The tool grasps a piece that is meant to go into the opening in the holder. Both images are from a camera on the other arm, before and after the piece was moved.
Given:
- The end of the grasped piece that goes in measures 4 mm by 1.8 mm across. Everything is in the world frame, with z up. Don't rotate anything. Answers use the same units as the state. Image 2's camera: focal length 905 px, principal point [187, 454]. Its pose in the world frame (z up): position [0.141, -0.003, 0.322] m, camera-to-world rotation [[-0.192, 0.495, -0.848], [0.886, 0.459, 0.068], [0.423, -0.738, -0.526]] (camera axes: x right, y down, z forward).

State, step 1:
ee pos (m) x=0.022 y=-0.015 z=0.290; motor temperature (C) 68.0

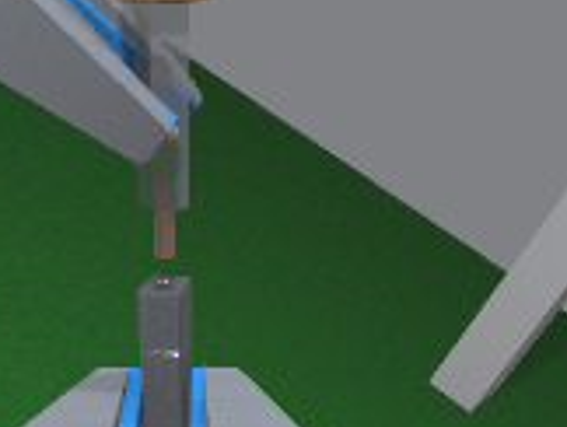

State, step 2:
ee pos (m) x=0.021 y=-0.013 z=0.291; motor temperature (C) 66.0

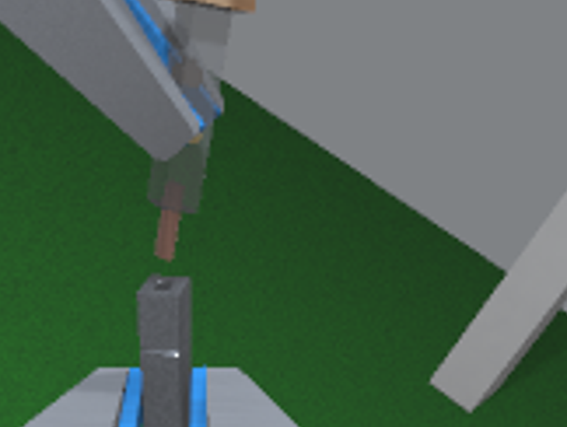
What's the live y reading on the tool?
-0.013 m
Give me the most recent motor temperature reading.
66.0 C
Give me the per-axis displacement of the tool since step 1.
x=-0.001 y=0.002 z=0.001
